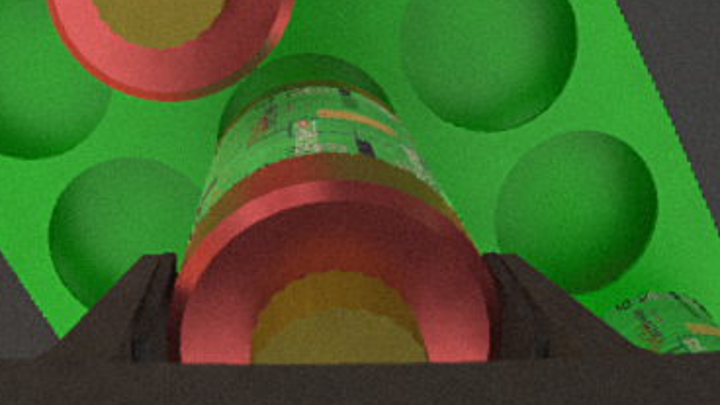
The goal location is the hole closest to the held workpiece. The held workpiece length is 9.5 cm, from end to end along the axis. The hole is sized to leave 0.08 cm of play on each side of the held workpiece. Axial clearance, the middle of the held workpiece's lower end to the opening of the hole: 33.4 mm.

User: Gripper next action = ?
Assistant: It's lined up and straight, so guide it straight in.
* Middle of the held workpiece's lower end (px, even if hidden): [315, 179]
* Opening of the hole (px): [308, 144]
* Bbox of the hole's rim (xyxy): [217, 53, 399, 231]
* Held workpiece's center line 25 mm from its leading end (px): [319, 214]
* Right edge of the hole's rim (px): [400, 144]
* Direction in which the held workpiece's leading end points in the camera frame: [0.00, -0.25, 0.97]
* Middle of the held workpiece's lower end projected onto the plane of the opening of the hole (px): [310, 144]
